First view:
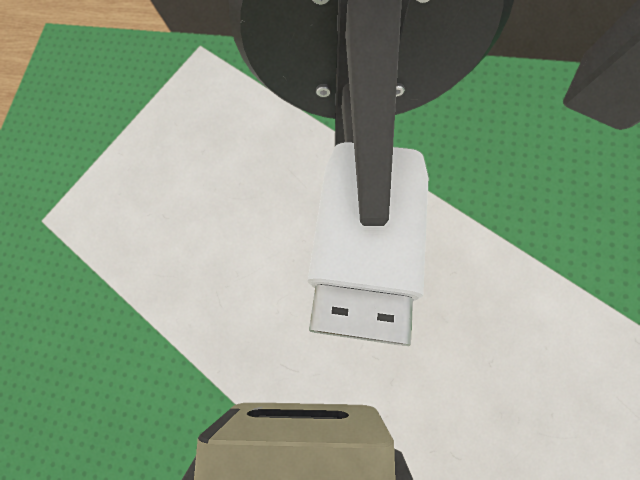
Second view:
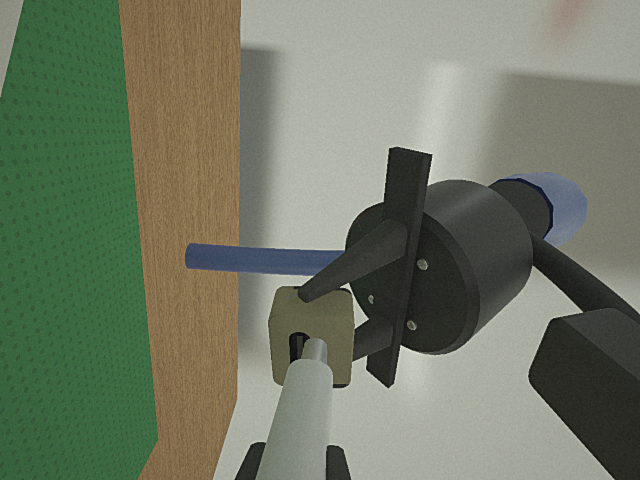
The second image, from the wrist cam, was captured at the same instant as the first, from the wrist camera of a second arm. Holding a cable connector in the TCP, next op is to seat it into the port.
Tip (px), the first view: [358, 338]
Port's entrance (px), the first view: [297, 413]
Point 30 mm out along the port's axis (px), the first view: [301, 282]
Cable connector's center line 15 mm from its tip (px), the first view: [365, 272]
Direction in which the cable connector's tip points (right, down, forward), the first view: [-0.14, 0.94, -0.32]
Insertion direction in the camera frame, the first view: [-0.01, 0.97, -0.24]
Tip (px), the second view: [315, 369]
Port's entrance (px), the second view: [300, 356]
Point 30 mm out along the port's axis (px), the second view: [290, 441]
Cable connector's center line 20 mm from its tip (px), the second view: [304, 430]
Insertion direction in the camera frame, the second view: [0.04, -0.48, 0.88]
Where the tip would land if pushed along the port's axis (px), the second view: [318, 328]
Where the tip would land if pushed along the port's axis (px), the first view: [360, 423]
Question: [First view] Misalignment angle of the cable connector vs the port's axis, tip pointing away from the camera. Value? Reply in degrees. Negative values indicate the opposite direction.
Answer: -5
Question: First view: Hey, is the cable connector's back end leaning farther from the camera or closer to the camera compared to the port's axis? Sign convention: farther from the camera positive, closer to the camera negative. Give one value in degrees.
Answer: 5
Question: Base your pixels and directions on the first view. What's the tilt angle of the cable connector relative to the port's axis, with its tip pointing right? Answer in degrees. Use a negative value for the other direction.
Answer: -7
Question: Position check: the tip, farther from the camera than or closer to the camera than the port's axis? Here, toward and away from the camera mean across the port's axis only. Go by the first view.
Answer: Closer
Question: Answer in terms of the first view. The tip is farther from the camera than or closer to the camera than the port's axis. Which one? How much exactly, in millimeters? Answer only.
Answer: 7 mm closer
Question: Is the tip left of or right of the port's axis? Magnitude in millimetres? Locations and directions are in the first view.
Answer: 14 mm right
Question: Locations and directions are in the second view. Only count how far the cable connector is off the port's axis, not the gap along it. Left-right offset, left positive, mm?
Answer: -5 mm
